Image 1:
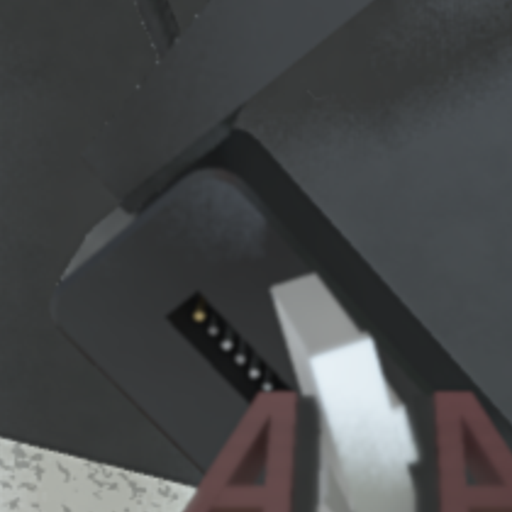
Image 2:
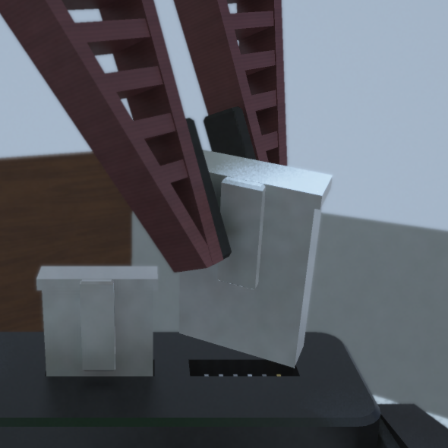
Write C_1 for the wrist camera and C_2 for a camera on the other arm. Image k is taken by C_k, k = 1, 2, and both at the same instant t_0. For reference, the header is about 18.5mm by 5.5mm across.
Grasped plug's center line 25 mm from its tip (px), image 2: [250, 199]
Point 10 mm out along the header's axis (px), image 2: [245, 315]

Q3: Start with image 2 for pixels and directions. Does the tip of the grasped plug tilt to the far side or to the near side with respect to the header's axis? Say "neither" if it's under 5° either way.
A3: Far side

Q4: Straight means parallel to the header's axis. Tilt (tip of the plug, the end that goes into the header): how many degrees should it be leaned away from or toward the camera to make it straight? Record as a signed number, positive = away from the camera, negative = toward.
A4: -15°
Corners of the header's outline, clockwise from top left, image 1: [163, 317], [197, 289], [299, 397], [266, 422]
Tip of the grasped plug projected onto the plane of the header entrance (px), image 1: [318, 314]
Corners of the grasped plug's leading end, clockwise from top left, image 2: [191, 315], [303, 347], [294, 369], [179, 334]

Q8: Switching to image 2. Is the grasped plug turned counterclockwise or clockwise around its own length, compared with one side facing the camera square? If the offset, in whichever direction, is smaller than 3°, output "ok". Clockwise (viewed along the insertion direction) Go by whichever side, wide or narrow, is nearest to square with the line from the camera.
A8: Clockwise

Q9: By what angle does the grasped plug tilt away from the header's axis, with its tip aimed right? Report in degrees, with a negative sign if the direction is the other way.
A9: -1
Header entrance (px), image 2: [243, 367]
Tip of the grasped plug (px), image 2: [240, 340]
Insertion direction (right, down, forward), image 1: [0.00, -0.36, 0.93]
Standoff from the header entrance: 11.5 mm
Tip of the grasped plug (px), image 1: [314, 355]
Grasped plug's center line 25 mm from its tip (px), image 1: [359, 431]

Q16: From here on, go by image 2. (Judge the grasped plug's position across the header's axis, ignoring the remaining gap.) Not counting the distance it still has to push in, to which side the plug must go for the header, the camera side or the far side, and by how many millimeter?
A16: To the far side, 12.0 mm.

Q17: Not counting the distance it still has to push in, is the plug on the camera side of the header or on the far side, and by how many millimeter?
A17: On the camera side, 12.0 mm.
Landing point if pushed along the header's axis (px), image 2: [237, 406]

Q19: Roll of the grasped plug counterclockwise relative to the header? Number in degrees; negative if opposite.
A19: -25

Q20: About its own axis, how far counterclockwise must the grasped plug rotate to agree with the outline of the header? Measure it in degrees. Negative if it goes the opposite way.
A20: 25
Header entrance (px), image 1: [232, 357]

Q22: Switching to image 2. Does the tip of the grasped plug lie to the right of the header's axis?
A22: No
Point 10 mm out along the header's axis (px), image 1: [223, 395]

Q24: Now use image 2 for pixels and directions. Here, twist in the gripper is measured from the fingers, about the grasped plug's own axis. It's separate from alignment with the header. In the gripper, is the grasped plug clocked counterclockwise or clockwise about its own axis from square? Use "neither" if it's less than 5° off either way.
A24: Counterclockwise
